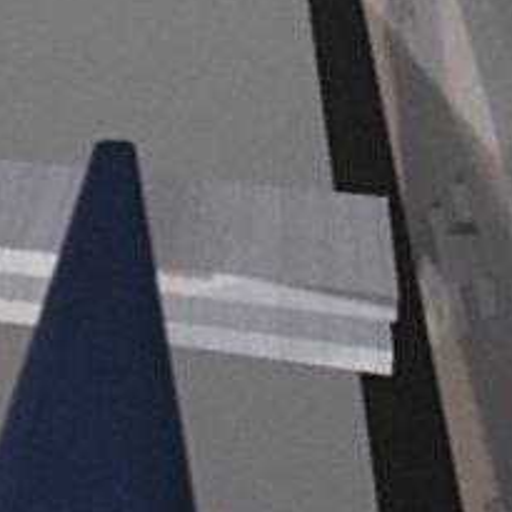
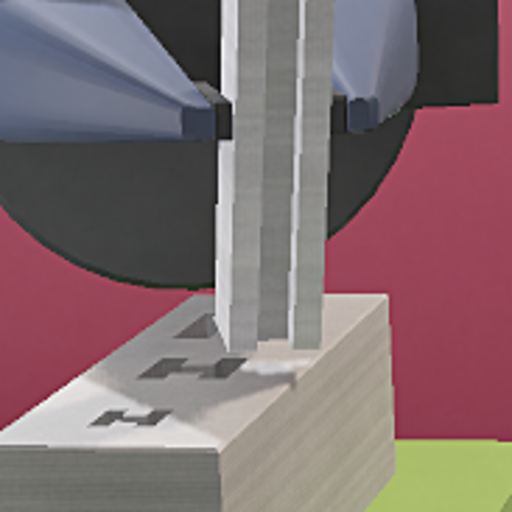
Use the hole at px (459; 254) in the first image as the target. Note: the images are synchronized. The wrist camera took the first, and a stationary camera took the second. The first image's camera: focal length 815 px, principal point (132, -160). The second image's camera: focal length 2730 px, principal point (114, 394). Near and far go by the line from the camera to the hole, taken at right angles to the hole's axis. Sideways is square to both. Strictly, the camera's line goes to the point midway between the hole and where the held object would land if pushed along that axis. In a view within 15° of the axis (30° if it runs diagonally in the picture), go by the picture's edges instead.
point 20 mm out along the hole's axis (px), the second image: (183, 228)
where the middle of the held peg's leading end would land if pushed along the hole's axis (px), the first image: (431, 283)
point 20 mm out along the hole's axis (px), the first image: (266, 253)
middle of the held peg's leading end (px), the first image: (388, 283)
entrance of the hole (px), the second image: (192, 368)

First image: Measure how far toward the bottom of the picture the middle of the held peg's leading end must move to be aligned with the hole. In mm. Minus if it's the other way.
-2.8
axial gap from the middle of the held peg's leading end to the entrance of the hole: 4.9 mm

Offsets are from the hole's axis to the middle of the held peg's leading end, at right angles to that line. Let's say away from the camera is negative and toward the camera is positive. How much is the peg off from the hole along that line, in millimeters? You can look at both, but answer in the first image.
-10.6 mm
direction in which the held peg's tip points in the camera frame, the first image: [0.98, 0.02, -0.19]
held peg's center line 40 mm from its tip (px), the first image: (51, 243)
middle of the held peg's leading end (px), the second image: (267, 334)
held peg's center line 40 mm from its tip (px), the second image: (276, 52)

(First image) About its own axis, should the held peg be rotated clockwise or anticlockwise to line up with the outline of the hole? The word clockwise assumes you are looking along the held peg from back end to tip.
clockwise

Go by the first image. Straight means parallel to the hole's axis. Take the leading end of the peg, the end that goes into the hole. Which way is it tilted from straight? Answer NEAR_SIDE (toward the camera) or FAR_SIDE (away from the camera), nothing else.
NEAR_SIDE
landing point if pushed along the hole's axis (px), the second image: (268, 368)

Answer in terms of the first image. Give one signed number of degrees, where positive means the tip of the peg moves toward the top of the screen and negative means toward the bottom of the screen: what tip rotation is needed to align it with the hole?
6

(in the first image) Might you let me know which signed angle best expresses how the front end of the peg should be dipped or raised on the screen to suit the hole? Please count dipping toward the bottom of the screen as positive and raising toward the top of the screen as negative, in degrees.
-6°
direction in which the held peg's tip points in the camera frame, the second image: [-0.01, 0.93, 0.38]
